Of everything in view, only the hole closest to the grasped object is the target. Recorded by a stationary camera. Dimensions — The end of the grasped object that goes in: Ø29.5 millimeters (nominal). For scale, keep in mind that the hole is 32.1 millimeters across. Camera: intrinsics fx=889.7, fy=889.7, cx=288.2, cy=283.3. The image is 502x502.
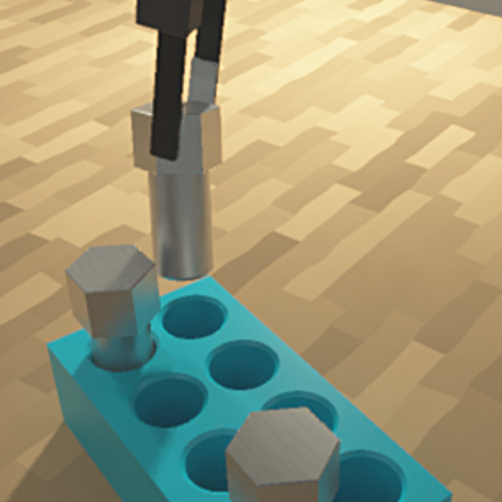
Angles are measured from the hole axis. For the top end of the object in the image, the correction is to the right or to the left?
left
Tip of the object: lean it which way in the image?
Right
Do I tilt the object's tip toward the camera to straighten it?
No.
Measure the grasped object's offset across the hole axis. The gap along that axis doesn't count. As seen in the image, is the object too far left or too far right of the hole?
Too far left
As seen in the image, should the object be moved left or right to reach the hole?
Right
